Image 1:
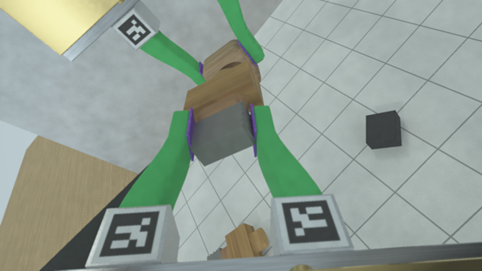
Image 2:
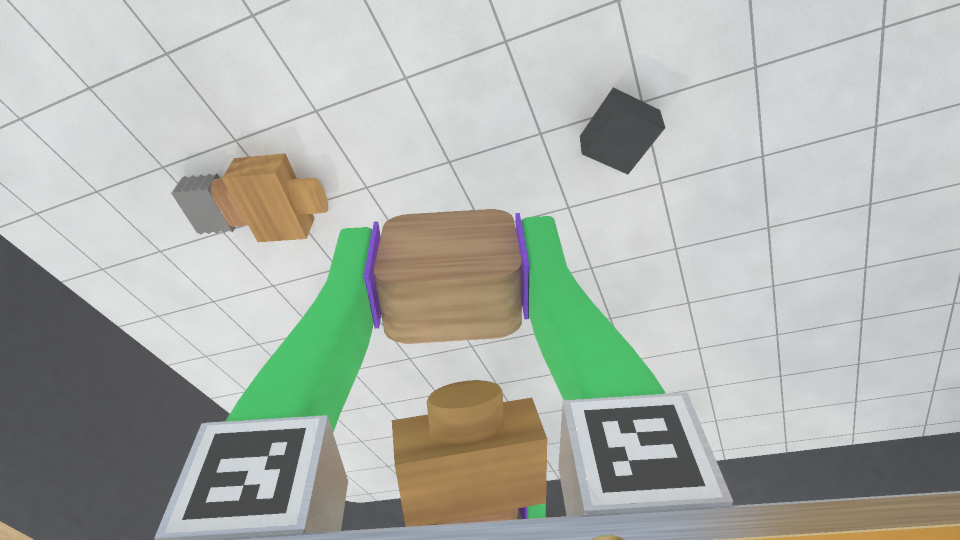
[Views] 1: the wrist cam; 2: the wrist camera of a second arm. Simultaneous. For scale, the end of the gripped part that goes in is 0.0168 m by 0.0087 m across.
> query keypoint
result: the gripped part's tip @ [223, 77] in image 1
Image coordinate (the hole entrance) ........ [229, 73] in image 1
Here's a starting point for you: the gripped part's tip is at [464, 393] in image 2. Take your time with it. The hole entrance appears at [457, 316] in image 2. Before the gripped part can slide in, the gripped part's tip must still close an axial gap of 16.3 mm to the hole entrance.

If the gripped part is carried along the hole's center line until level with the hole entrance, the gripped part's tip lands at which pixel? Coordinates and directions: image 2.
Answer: [459, 335]
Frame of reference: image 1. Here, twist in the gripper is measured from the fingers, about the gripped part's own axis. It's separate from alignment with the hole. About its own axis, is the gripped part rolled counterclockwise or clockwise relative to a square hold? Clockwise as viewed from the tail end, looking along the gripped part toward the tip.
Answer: counterclockwise
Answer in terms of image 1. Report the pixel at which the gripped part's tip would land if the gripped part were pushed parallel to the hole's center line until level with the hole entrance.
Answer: [223, 64]
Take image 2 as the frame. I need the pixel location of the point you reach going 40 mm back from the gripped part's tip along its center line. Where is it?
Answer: [474, 511]
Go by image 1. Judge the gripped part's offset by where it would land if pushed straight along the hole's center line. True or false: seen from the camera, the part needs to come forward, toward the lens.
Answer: False
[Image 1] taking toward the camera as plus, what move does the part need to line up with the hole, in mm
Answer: -5.6 mm
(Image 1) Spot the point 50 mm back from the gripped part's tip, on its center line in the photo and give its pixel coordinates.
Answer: [222, 133]
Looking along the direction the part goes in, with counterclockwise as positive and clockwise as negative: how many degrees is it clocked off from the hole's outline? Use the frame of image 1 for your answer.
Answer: -8°
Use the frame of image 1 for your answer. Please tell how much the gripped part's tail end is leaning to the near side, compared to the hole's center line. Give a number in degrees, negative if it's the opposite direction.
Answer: 1
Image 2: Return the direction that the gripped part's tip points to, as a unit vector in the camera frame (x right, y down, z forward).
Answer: [-0.05, -0.85, -0.52]
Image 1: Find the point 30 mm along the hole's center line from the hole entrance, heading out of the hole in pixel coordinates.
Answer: [231, 99]
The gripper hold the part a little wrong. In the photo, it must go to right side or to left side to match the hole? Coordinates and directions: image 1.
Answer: Right side
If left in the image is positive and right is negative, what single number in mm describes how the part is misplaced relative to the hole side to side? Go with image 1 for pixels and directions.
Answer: +3.4 mm
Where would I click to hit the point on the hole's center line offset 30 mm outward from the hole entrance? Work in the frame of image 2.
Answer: [465, 415]
